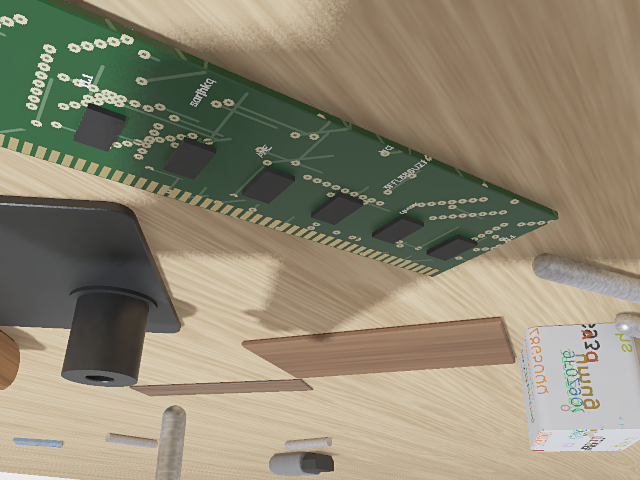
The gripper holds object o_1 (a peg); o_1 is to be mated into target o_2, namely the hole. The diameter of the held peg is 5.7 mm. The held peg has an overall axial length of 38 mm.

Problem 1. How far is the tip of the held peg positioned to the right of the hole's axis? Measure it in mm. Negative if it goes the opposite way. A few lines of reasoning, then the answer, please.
Leading end at [175, 405], hole at [99, 378]
Gap along the axis ≈ 6.3 mm
Pushed straight in, it lands at [178, 379]
Its miss has a component of 78.4 px right
Scale that way ≈ 4.21 px/mm
Offset = 78.4 / 4.21 = 18.6 mm
=> 18.6
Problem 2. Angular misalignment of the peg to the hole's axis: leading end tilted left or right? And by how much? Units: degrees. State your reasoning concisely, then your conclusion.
Leading end at [175, 405]
10 mm back along its center line: [170, 449]
If it were straight, that would be at [169, 449]
The difference has a component of 1.0 px right
At about 4.39 px/mm, that's 1.0 / 4.39 = 0.2 mm
Its tail end leans asin(0.2 / 10) = 1° that way, so its leading end points left
=> 1° left
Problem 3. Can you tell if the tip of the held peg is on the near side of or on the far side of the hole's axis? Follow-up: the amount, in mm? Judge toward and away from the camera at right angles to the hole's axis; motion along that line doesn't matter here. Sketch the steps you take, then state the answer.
Leading end at [175, 405], hole at [99, 378]
Gap along the axis ≈ 6.3 mm
Pushed straight in, it lands at [178, 379]
Its miss has a component of 6.6 px to the near side
Scale that way ≈ 0.89 px/mm
Offset = 6.6 / 0.89 = 7.4 mm
=> 7.4 mm to the near side
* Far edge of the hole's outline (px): [100, 381]
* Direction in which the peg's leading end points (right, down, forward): [0.00, -0.90, 0.44]
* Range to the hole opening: 16.0 cm
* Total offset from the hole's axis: 20.0 mm
